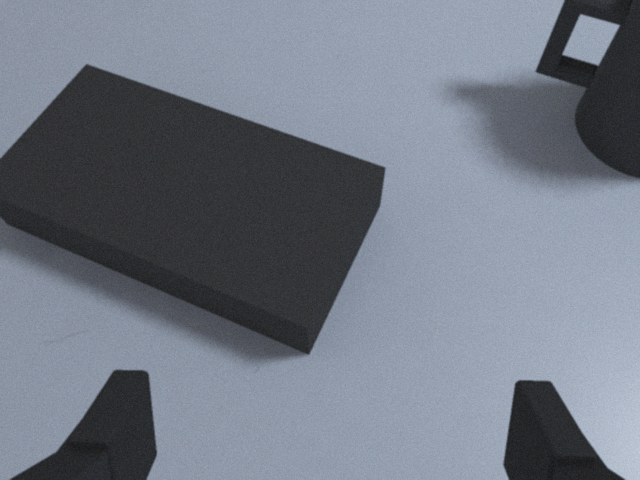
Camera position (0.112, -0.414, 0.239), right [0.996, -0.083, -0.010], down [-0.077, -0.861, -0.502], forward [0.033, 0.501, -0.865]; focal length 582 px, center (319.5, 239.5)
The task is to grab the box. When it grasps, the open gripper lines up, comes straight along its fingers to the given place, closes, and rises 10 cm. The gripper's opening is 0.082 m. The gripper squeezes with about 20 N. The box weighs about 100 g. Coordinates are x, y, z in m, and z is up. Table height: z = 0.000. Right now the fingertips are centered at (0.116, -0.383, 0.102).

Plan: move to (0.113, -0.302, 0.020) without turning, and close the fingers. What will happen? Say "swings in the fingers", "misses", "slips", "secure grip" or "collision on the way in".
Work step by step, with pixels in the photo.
Open fingertips: (207, 268) and (400, 273)
Their height above the table: 0.020 m
Way in: a finger hits the box at (197, 280).
Answer: collision on the way in

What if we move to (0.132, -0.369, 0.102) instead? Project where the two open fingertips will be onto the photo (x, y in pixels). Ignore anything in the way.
(224, 351) and (561, 359)

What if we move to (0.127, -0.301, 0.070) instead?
(222, 197) and (456, 201)

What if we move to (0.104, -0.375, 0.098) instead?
(110, 390) and (447, 399)

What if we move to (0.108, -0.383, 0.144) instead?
(45, 358) and (531, 370)

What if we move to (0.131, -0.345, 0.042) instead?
(246, 342) and (478, 348)

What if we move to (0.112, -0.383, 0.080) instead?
(160, 435) and (470, 444)
